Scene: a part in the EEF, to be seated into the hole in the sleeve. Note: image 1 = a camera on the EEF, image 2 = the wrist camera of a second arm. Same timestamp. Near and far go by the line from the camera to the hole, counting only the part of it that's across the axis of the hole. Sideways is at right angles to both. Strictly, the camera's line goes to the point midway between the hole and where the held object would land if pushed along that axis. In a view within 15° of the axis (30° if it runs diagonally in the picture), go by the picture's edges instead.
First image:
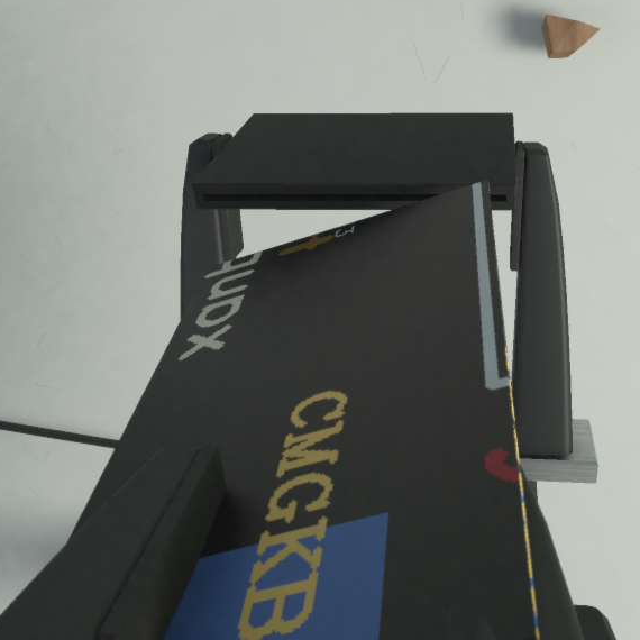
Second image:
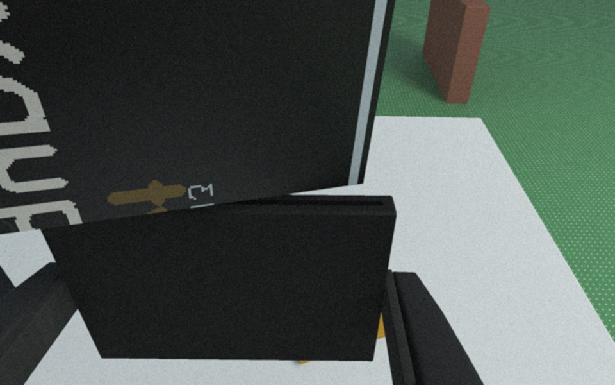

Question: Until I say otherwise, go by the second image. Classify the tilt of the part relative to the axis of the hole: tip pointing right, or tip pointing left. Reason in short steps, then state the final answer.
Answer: Tip at (197, 205)
20 mm back along its center line: (181, 80)
If it were straight, that would be at (173, 77)
The difference has a component of 7.6 px right
At about 8.4 px/mm, that's 7.6 / 8.4 = 0.9 mm
Its back end leans asin(0.9 / 20) = 3° that way, so its tip points left
=> left
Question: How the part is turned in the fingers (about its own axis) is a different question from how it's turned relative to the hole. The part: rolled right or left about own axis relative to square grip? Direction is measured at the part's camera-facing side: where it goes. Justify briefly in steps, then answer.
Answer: Across its tip, its midline runs from (3, 233) to (354, 184)
Square in the fingers, that would run from (24, 196) to (366, 214)
So it's rolled about 18° right
=> right
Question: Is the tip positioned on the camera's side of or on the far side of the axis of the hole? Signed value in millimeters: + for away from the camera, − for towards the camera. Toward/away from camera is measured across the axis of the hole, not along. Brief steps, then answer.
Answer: The second image: tip at (197, 205), hole at (216, 201)
The first image: tip at (343, 226), hole at (353, 197)
Let g be the gap along the axis, d the offset away from the second image's camera, and s the offset to the right in the second image
s ≈ -2.9 mm
In the second image it looks -0.2 mm out along the axis: 0.8 g + 0.59 d + 0.02 s = -0.2
In the first image it looks 5.5 mm out along the axis: 0.44 g - 0.67 d - 0.6 s = 5.5
Solving: g = 2.7 mm, d = -3.9 mm
=> -3.9
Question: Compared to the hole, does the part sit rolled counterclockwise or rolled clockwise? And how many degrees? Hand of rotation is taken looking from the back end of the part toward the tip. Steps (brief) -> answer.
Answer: Across its tip, its midline runs from (3, 233) to (354, 184)
Matched to the hole, that would run from (24, 196) to (366, 214)
So it's rolled about 18° counterclockwise
=> counterclockwise, 18°
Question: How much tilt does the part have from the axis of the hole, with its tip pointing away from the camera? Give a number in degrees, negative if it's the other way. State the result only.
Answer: 3
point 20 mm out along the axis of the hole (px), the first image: (332, 249)
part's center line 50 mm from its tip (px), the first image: (298, 416)
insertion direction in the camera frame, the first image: [0.04, -0.53, 0.85]
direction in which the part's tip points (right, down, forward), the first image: [-0.02, -0.55, 0.83]
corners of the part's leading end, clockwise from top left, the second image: (4, 230), (353, 182), (355, 185), (2, 235)
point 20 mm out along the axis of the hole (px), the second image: (198, 84)
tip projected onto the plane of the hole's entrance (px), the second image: (199, 219)
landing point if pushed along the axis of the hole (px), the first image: (346, 220)
